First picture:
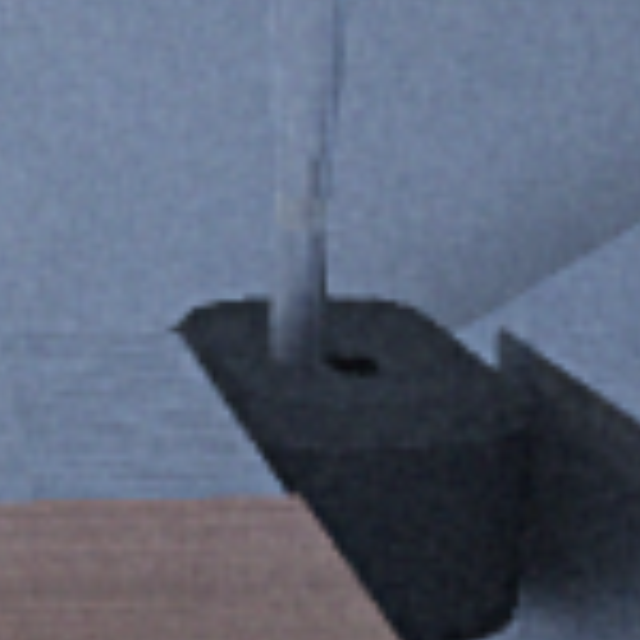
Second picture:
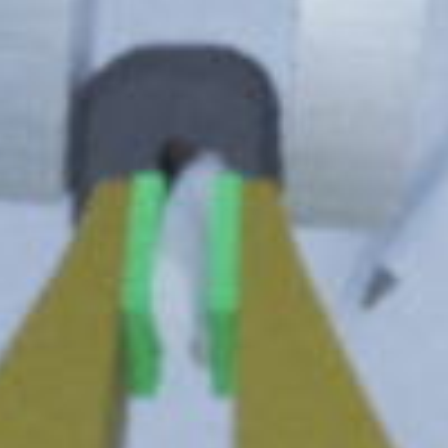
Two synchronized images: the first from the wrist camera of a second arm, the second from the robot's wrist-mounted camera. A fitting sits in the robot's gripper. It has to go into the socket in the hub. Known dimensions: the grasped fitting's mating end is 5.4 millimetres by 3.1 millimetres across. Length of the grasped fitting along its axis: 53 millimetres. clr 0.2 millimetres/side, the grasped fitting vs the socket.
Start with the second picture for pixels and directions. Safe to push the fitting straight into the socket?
No. Twist the fitting 7 degrees clockwise, as seen from its back end. Shift the fitting 4 mm to the left and 1 mm toward the top of the picture. Then push it straight in.
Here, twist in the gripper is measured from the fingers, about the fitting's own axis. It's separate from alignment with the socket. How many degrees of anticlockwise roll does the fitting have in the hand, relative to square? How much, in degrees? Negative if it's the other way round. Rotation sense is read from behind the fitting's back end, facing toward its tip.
7
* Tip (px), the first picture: (295, 359)
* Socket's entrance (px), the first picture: (353, 363)
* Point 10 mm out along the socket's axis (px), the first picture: (360, 214)
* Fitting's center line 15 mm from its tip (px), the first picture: (304, 134)
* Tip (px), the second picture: (212, 176)
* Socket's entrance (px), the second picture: (176, 165)
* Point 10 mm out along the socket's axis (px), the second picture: (168, 182)
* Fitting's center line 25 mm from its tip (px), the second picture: (197, 226)
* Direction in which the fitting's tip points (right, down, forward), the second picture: [0.00, -0.16, 0.99]
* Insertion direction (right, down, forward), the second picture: [0.00, -0.16, 0.99]
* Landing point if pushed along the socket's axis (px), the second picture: (212, 176)
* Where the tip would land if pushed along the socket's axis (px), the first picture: (295, 361)
